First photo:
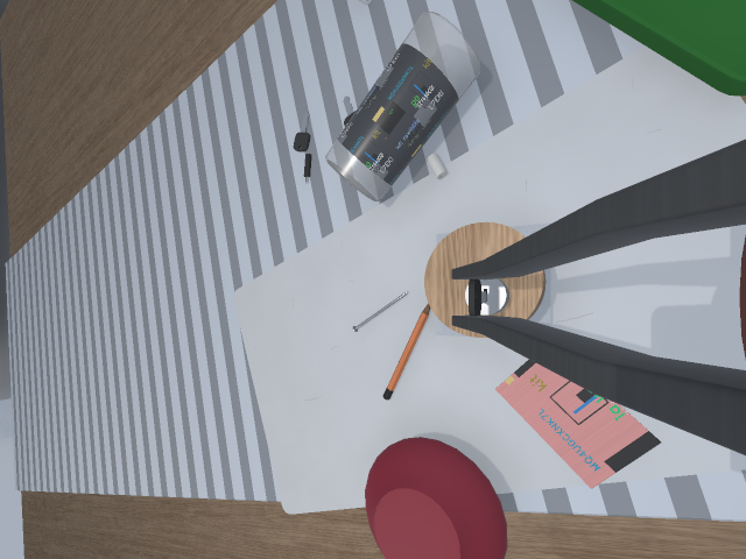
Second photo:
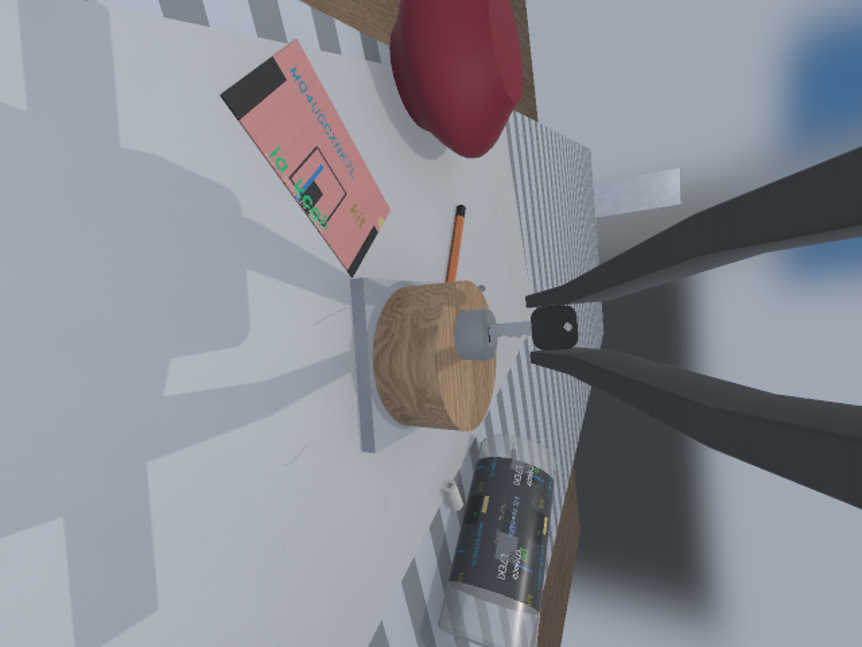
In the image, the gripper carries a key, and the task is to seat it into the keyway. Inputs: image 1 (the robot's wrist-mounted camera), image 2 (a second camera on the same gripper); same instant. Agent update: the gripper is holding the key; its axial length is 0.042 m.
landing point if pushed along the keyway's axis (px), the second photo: [489, 331]
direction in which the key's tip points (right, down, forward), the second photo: [-0.86, 0.06, 0.50]
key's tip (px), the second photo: [489, 331]
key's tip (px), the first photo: [484, 297]
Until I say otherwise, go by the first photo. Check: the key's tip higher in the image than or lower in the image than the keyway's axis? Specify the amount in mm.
1.4 mm lower
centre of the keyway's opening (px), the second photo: [489, 334]
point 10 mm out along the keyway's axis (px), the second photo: [508, 334]
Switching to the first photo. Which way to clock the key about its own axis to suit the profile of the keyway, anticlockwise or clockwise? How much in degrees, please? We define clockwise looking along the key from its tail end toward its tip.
0°
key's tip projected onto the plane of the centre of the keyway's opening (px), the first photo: [484, 297]
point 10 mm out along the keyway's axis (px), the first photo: [481, 294]
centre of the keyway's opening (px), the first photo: [485, 295]
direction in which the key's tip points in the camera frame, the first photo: [0.47, 0.00, 0.88]
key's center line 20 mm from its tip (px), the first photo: [479, 297]
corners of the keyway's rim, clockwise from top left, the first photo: [482, 288], [487, 288], [487, 301], [482, 301]
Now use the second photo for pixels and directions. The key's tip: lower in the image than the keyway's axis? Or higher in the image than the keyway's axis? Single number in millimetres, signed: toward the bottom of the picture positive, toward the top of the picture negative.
-1.4
